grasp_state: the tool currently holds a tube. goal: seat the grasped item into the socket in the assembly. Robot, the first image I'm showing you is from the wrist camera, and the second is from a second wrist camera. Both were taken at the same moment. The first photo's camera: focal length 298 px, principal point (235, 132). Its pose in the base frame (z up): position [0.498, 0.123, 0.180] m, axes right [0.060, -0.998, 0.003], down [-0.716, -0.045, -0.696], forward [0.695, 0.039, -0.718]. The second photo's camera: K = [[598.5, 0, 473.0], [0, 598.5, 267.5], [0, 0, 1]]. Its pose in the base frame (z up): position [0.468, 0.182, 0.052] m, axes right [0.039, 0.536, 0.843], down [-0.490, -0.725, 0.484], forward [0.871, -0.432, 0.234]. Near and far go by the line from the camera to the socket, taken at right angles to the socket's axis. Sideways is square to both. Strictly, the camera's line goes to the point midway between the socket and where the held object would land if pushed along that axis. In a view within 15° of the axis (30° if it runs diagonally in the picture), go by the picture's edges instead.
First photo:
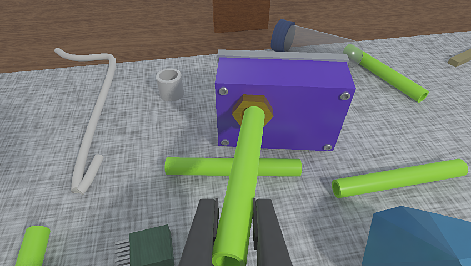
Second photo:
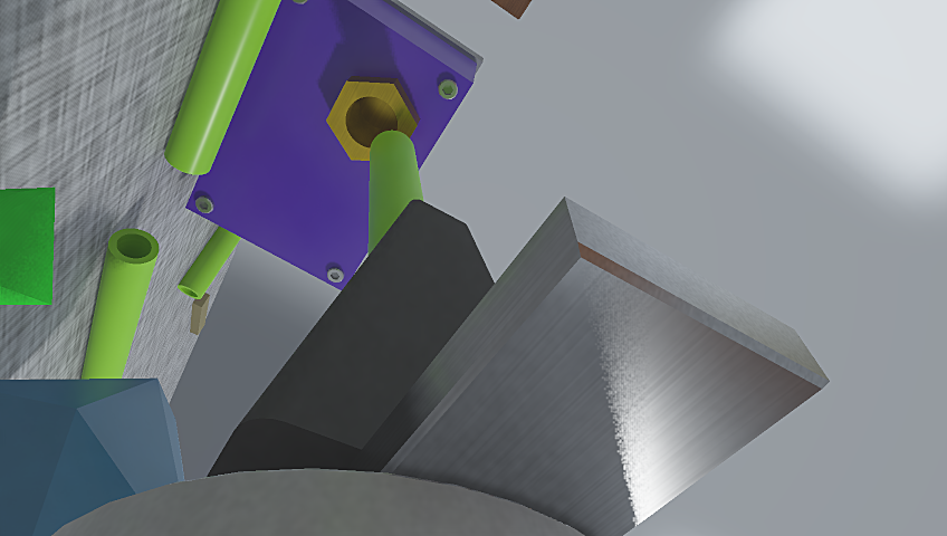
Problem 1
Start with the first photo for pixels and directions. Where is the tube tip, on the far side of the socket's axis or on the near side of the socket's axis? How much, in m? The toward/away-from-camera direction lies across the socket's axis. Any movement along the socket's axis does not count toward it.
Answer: near side, 0.009 m
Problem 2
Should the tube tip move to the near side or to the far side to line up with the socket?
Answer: far side
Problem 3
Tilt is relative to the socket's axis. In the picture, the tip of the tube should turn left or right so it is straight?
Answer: left
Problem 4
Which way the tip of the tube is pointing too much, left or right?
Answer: It points too much to the right.
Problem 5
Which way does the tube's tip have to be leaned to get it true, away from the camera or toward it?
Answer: Toward
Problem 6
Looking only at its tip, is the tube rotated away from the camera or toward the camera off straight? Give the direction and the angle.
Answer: Away from the camera, 9°
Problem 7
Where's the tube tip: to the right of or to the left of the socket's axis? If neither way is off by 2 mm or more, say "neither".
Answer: neither
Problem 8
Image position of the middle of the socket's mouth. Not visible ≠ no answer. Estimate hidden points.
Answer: (252, 115)
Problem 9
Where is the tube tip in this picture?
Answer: (254, 115)
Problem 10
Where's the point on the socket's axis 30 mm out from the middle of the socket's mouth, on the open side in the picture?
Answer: (251, 149)
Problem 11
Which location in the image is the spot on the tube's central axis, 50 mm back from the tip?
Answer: (244, 171)
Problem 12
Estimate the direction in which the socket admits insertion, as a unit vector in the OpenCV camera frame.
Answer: [0.06, -0.72, 0.70]
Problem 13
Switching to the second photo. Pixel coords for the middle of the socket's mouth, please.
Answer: (371, 123)
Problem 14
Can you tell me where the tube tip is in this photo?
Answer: (392, 152)
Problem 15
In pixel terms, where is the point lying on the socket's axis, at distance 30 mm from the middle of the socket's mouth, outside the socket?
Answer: (349, 155)
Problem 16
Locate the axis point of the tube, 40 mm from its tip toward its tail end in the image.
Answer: (397, 208)
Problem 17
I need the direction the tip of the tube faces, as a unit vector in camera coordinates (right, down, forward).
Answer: [-0.14, -0.50, 0.86]
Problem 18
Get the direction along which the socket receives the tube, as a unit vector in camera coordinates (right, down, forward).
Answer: [0.04, -0.49, 0.87]
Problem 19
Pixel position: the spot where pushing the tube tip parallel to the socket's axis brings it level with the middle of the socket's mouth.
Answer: (397, 141)
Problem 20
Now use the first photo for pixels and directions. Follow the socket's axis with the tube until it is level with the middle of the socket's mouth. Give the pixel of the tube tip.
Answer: (254, 104)
